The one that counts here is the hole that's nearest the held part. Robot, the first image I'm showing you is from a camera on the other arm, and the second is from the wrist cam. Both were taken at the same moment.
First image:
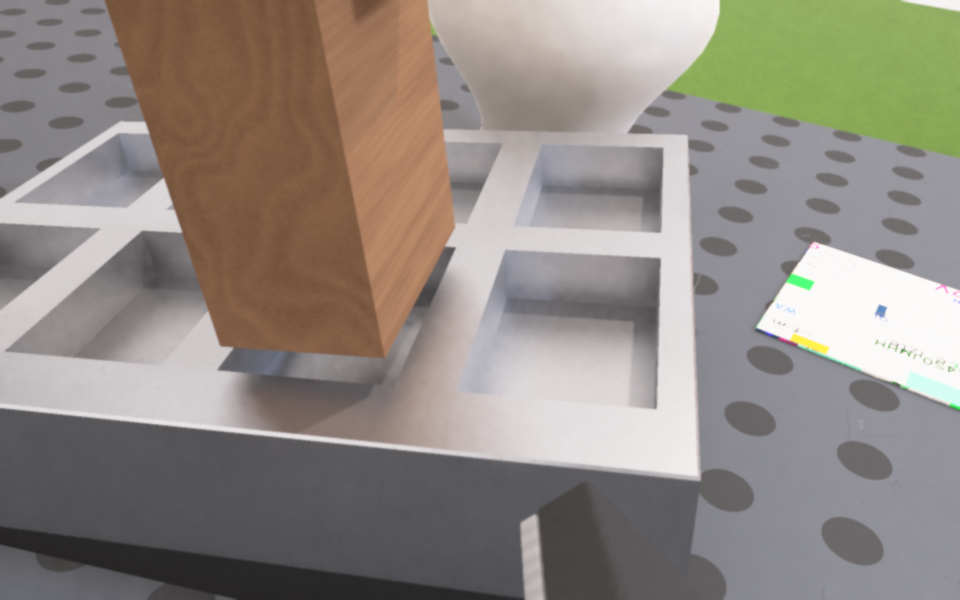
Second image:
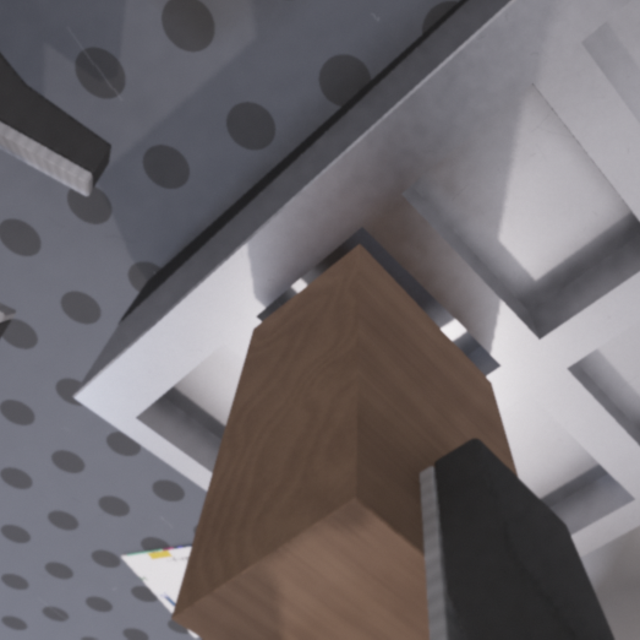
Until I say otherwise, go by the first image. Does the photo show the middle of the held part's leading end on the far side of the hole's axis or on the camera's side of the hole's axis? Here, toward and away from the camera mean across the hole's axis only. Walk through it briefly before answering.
The first image: leading end at (349, 281), hole at (348, 302)
The second image: leading end at (375, 355), hole at (381, 341)
Let g be the gap along the axis, d the offset away from the first image's camera, and s the offset to the right in the first image
s ≈ 0.7 mm
In the first image it looks 4.0 mm out along the axis: 0.85 g + 0.53 d = 4.0
In the second image it looks -1.2 mm across the axis (right is positive): 0.92 d - 0.39 s = -1.2
Solving: g = 5.3 mm, d = -1.0 mm
So: Camera's side
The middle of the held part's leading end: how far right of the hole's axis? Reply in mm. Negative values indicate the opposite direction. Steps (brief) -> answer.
Leading end at (349, 281), hole at (348, 302)
Gap along the axis ≈ 5.3 mm
Pushed straight in, it lands at (352, 304)
Its miss has a component of 3.7 px right
Scale that way ≈ 5.02 px/mm
Offset = 3.7 / 5.02 = 0.7 mm
So: 0.7
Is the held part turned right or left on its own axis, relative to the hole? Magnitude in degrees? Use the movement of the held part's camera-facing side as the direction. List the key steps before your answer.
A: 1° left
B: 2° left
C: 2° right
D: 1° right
Across its leading end, its midline runs from (277, 278) to (424, 285)
Matched to the hole, that would run from (276, 279) to (425, 284)
So it's rolled about 2° left
So: B
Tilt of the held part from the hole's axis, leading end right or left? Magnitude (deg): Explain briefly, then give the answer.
Leading end at (349, 281)
50 mm back along its center line: (293, 23)
If it were straight, that would be at (305, 22)
The difference has a component of 11.6 px left
At about 6.21 px/mm, that's 11.6 / 6.21 = 1.9 mm
Its back end leans asin(1.9 / 50) = 2° that way, so its leading end points right
So: 2° right
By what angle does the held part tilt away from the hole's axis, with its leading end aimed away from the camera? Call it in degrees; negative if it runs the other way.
-1
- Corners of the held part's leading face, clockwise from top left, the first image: (322, 224), (455, 227), (385, 359), (220, 347)
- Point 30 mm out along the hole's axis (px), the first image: (325, 164)
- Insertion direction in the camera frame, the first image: [0.05, 0.84, 0.55]
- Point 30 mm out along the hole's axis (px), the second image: (380, 427)
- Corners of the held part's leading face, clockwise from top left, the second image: (253, 328), (359, 243), (491, 382), (389, 450)
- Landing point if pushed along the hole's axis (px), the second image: (376, 342)
